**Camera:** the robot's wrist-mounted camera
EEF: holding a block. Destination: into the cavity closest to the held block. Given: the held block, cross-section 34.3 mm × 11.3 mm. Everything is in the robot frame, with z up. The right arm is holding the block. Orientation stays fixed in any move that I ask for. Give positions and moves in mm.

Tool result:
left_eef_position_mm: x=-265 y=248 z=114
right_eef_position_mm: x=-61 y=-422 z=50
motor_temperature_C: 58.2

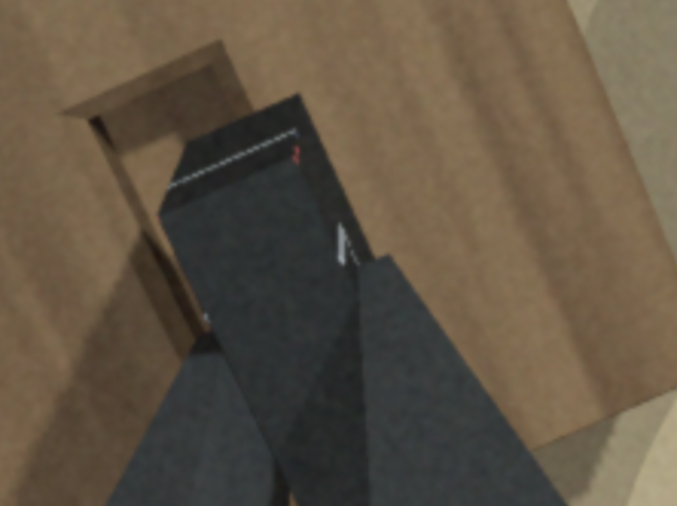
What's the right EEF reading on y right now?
-422
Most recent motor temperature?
58.2 C
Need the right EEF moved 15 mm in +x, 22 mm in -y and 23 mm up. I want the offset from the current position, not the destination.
x=15 y=-22 z=23
